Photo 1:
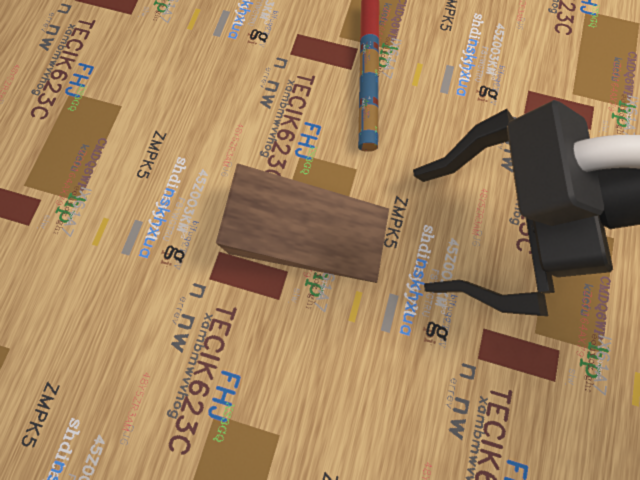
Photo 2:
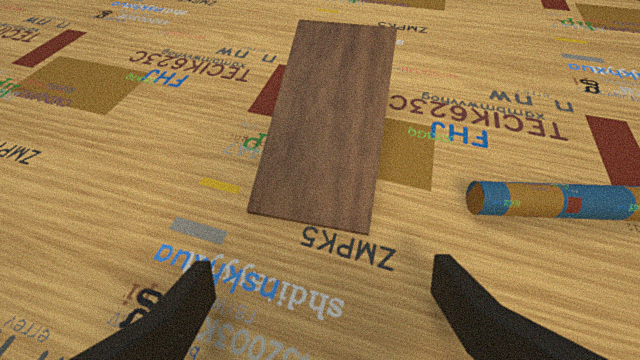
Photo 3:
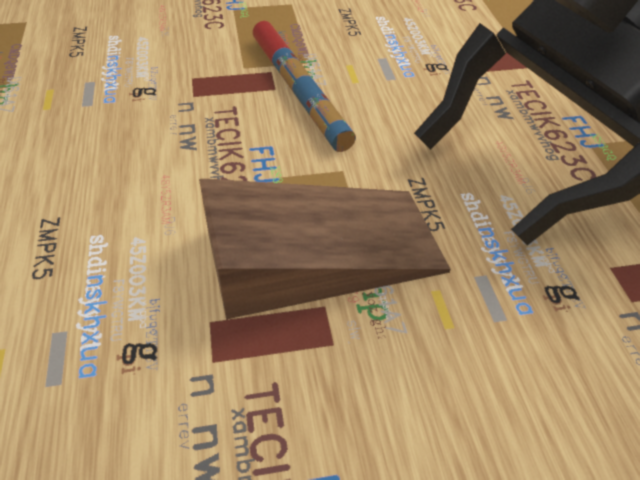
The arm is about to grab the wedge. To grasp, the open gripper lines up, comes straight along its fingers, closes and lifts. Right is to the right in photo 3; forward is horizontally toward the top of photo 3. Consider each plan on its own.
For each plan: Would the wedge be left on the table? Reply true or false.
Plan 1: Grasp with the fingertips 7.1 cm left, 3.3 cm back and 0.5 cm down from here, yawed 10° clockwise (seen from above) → false
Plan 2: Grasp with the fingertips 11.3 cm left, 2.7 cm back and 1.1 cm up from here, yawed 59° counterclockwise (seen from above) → true
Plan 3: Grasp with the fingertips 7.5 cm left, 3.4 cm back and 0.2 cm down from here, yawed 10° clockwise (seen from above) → false
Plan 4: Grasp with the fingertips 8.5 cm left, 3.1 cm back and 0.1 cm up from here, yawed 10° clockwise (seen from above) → false
